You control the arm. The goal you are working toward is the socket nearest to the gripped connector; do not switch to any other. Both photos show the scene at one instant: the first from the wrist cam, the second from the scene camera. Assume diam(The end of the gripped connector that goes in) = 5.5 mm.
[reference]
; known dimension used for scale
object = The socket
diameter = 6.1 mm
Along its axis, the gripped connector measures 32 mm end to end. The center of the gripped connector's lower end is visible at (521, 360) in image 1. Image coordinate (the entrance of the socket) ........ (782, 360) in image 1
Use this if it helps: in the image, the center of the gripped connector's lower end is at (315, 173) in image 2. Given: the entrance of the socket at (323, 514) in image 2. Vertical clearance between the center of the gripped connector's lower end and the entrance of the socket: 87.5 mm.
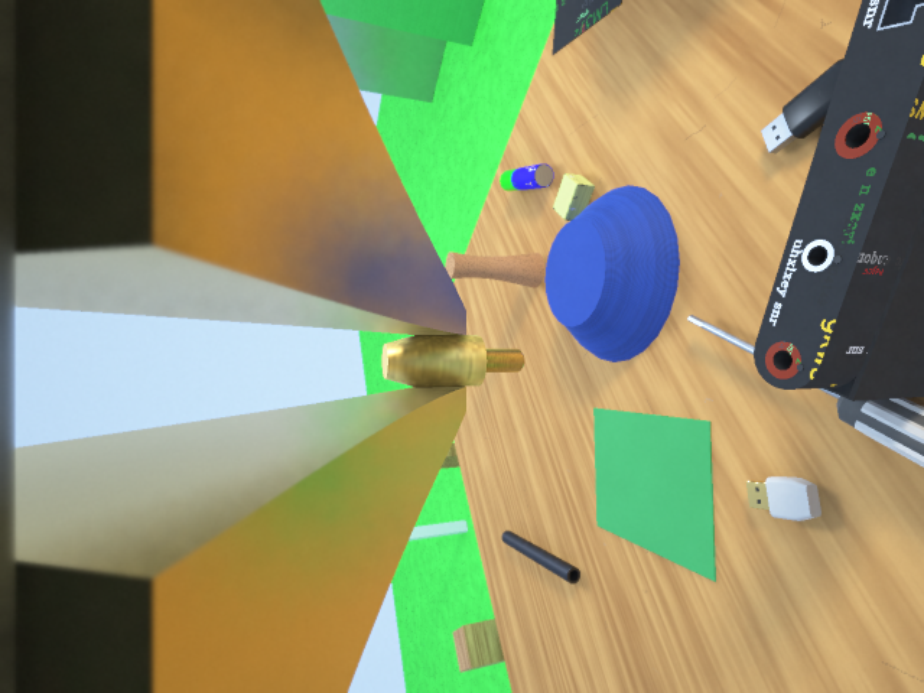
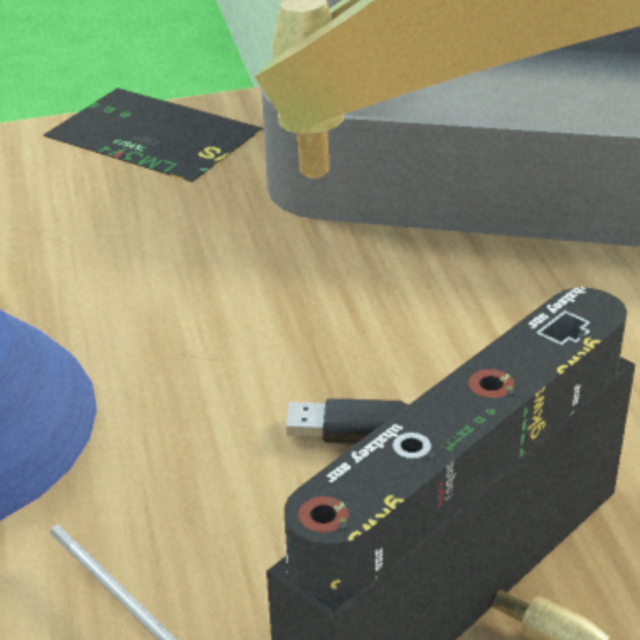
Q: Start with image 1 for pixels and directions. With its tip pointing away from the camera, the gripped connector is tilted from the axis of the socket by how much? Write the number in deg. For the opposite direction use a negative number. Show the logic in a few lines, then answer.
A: Tip at (521, 360)
30 mm back along its center line: (396, 361)
If it were straight, that would be at (397, 362)
The difference has a component of 1.3 px farther from the camera
At about 1.08 px/mm, that's 1.3 / 1.08 = 1.2 mm
Its tail end leans asin(1.2 / 30) = 2° that way, so its tip points closer to the camera
Answer: -2
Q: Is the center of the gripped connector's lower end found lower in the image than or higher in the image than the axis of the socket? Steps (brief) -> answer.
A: Tip at (521, 360), socket at (782, 360)
Gap along the axis ≈ 87.5 mm
Pushed straight in, it lands at (782, 356)
Its miss has a component of 3.6 px up in the image
Scale that way ≈ 3.35 px/mm
Offset = 3.6 / 3.35 = 1.1 mm
Answer: Higher
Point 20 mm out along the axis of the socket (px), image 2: (321, 448)
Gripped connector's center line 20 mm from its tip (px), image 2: (307, 71)
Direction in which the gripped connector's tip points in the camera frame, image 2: [0.09, 0.79, 0.61]
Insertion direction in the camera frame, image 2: [0.06, 0.77, 0.63]
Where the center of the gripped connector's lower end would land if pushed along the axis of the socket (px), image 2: (325, 511)
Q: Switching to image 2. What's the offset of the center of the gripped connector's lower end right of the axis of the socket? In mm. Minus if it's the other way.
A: 0.5
